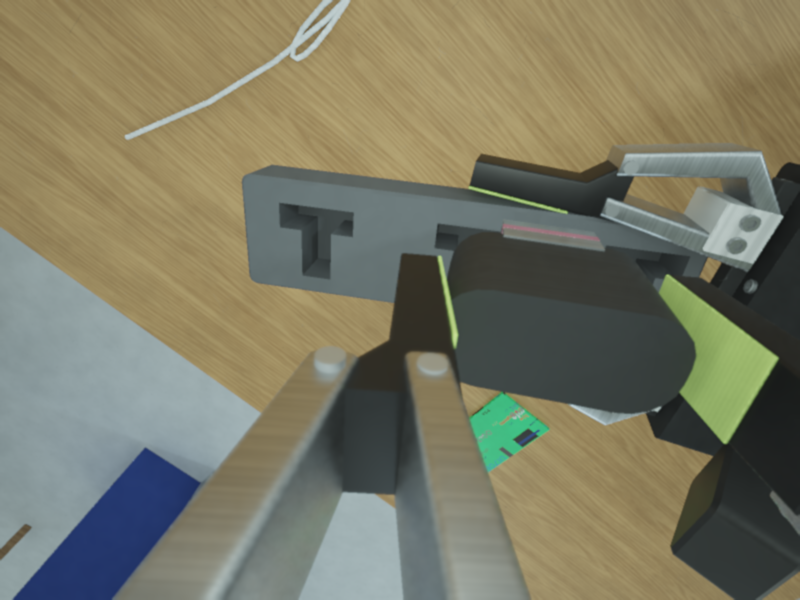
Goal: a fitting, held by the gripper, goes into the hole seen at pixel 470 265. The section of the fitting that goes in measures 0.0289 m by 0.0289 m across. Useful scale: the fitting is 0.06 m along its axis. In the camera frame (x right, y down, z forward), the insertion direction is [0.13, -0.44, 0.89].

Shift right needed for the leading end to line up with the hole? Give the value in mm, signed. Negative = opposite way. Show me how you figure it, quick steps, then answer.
Leading end at (535, 257), hole at (470, 265)
Gap along the axis ≈ 10.6 mm
Pushed straight in, it lands at (531, 247)
Its miss has a component of 63.3 px right
Scale that way ≈ 2.65 px/mm
Offset = 63.3 / 2.65 = 23.9 mm
=> -23.9
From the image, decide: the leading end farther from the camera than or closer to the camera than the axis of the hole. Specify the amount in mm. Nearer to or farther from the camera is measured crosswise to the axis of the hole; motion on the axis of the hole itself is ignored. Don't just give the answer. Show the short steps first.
Leading end at (535, 257), hole at (470, 265)
Gap along the axis ≈ 10.6 mm
Pushed straight in, it lands at (531, 247)
Its miss has a component of 6.7 px closer to the camera
Scale that way ≈ 2.42 px/mm
Offset = 6.7 / 2.42 = 2.8 mm
=> closer, 2.8 mm
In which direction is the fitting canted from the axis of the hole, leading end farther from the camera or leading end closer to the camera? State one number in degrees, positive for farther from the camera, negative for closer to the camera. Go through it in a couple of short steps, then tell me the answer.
Leading end at (535, 257)
50 mm back along its center line: (551, 330)
If it were straight, that would be at (562, 327)
The difference has a component of 1.8 px farther from the camera
At about 3.39 px/mm, that's 1.8 / 3.39 = 0.5 mm
Its back end leans asin(0.5 / 50) = 1° that way, so its leading end points closer to the camera
=> -1
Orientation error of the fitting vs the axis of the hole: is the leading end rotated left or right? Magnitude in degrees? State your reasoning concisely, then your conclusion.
Leading end at (535, 257)
50 mm back along its center line: (551, 330)
If it were straight, that would be at (562, 327)
The difference has a component of 10.4 px left
At about 4.14 px/mm, that's 10.4 / 4.14 = 2.5 mm
Its back end leans asin(2.5 / 50) = 3° that way, so its leading end points right
=> right, 3°
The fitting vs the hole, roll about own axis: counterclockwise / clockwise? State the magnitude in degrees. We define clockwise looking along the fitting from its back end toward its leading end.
0°
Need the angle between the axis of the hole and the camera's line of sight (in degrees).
22°
